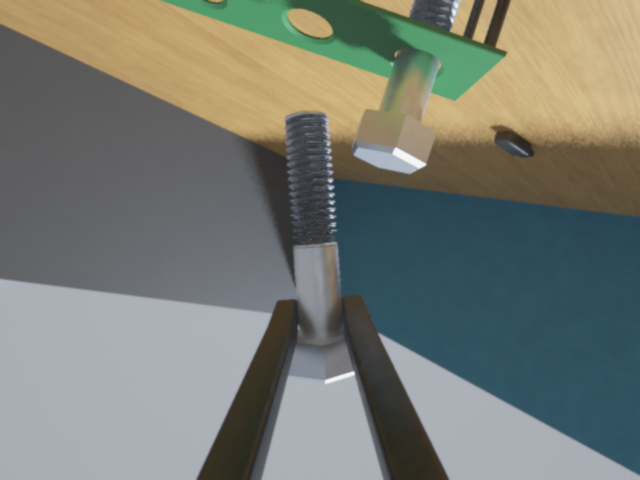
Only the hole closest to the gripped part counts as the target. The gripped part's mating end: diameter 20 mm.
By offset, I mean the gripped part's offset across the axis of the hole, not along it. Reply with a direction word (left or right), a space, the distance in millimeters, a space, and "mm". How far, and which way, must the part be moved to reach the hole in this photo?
left 10.7 mm
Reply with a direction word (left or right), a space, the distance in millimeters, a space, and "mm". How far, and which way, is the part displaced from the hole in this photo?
right 10.7 mm
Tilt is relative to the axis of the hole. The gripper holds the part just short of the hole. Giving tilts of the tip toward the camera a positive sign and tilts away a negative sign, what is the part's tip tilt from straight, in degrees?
-4°
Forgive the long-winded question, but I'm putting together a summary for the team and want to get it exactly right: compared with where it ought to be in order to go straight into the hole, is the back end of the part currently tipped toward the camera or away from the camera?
Toward
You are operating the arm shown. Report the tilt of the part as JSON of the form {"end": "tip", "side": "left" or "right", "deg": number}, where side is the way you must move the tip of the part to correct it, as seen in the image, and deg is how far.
{"end": "tip", "side": "right", "deg": 22}
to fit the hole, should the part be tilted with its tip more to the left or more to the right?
right
